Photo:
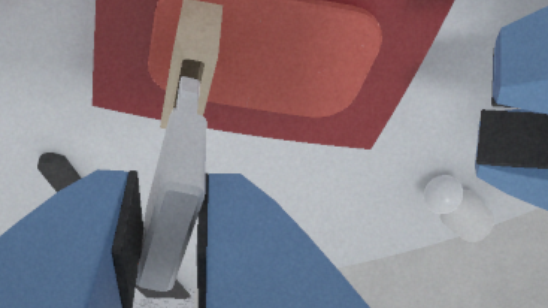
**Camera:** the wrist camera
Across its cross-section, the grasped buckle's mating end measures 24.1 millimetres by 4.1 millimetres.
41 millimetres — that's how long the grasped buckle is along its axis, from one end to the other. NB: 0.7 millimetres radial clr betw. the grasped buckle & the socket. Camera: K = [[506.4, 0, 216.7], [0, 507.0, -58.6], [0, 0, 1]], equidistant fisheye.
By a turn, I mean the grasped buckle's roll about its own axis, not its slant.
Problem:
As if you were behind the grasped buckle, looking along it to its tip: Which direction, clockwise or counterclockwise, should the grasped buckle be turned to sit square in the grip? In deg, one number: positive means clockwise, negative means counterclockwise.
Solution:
-14
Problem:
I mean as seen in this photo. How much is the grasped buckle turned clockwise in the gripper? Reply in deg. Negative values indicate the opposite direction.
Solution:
14
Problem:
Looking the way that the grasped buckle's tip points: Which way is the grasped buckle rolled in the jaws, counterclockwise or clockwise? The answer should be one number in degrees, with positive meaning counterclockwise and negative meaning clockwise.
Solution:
-14
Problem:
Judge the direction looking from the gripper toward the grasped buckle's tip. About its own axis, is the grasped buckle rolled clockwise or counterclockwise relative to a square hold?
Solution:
Clockwise
